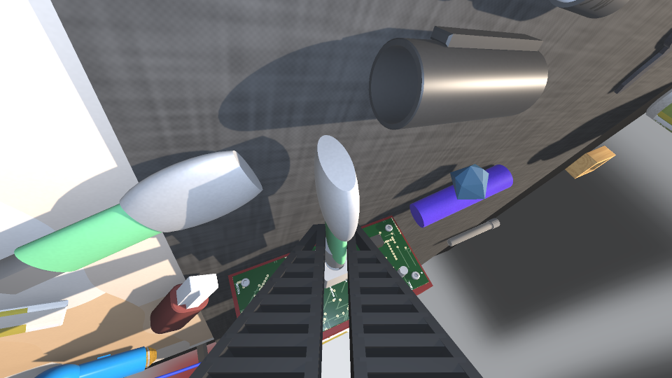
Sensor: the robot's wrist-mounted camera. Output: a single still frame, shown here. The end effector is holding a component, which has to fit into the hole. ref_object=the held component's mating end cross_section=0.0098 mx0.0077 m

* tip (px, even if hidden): (335, 257)

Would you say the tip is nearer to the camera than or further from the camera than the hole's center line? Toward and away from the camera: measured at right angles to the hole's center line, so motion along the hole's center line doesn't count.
nearer

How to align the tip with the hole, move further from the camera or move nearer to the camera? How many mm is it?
1.6 mm further
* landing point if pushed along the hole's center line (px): (334, 263)
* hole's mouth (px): (334, 259)
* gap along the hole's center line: 7.6 mm

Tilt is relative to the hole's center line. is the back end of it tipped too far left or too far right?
left

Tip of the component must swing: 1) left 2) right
1
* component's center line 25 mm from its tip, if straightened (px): (341, 236)
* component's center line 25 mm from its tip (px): (335, 235)
